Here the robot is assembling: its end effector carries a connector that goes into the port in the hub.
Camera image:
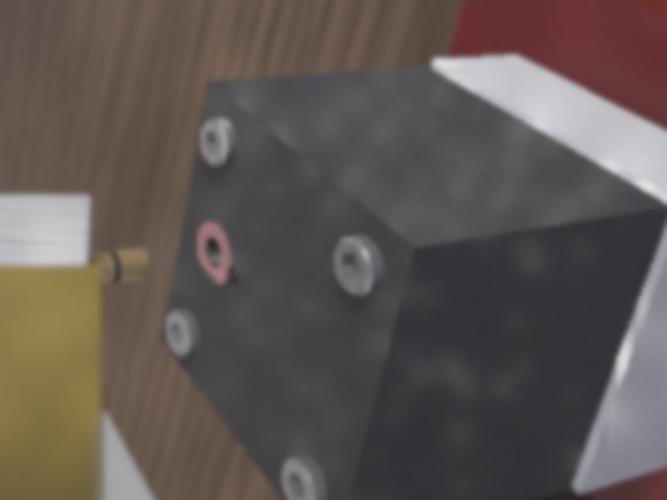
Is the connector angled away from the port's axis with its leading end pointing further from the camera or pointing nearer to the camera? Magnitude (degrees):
Hard to tell from this view: probably between 21 degrees nearer and 9 degrees further. I'd look again from closer, or from another side.
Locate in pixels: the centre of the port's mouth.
[213, 252]
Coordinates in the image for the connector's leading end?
[146, 262]
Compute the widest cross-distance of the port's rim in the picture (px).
33 px
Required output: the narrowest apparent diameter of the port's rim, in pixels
16 px
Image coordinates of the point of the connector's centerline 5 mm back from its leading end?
[109, 267]
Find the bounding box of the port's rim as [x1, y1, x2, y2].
[205, 236, 222, 268]
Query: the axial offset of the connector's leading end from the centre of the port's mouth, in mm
10 mm
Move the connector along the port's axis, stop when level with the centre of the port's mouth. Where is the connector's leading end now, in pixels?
[215, 252]
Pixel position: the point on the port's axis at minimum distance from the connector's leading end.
[144, 262]
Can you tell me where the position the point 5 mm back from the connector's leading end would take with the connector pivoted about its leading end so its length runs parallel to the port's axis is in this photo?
[108, 268]
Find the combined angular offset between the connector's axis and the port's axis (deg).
1 degree
